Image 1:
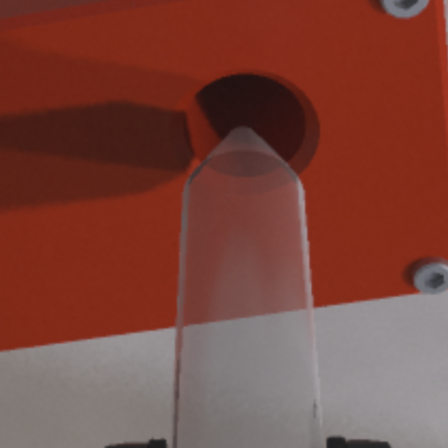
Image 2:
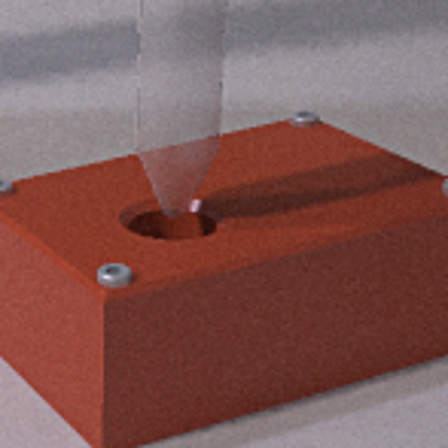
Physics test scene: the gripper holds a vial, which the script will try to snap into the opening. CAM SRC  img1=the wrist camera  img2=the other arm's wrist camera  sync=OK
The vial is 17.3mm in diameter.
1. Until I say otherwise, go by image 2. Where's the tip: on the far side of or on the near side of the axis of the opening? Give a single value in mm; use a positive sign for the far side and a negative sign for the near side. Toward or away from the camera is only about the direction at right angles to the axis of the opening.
0.1
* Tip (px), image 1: (242,138)
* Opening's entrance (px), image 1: (244,134)
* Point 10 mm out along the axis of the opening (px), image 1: (245,173)
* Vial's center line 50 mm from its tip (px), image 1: (245,374)
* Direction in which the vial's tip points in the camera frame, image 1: [0.00, -0.65, 0.76]
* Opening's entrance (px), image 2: (172,218)
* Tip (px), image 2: (174,213)
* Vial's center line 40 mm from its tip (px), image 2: (181,33)
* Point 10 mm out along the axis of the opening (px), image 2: (174,175)
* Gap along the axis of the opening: 1.1 mm
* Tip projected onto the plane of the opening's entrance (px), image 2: (174,217)
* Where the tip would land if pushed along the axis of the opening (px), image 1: (242,134)
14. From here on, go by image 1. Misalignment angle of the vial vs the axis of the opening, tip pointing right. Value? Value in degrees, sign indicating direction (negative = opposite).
0
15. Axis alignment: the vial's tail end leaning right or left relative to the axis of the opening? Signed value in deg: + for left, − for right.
0
